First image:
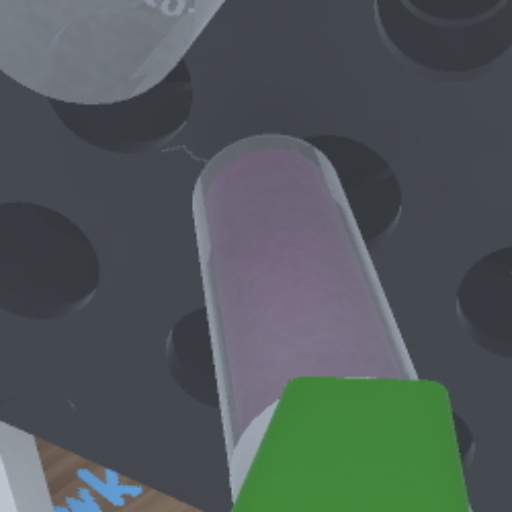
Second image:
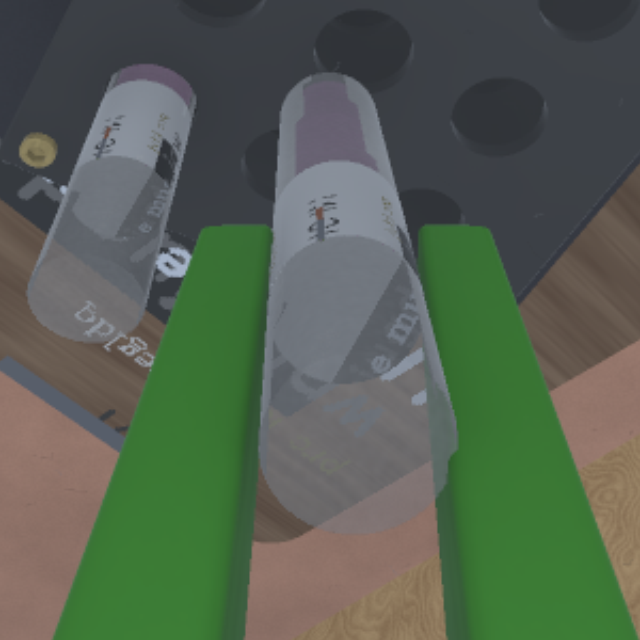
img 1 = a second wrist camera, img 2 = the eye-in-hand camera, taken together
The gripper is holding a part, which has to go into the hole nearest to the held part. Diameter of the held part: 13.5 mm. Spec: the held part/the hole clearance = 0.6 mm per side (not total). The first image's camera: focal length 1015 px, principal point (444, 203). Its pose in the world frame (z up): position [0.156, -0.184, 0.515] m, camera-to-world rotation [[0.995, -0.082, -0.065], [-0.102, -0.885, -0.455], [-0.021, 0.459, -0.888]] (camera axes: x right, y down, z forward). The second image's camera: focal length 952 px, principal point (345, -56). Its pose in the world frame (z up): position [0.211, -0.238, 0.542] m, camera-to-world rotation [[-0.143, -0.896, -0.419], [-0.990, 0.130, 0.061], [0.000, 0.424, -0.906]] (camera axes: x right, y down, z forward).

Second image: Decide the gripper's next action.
Swing the part's tail end 3° to the left and 17° further from the camera, pivoting on its tip. Shift the part 5.1 mm to the right and 4.8 mm nearer to the camera. Then push it straight in.
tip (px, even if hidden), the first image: (266, 195)
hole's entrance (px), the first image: (331, 200)
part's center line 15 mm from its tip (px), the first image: (290, 285)
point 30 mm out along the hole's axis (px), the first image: (284, 377)
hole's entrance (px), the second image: (363, 52)
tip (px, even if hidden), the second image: (328, 117)
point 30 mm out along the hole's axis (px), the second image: (367, 186)
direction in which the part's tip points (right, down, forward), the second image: [-0.05, -0.14, 0.99]
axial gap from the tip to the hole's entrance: 9.3 mm
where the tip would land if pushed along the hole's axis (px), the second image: (329, 80)
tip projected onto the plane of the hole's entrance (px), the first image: (282, 153)
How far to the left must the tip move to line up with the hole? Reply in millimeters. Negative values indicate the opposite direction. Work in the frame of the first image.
-6.1
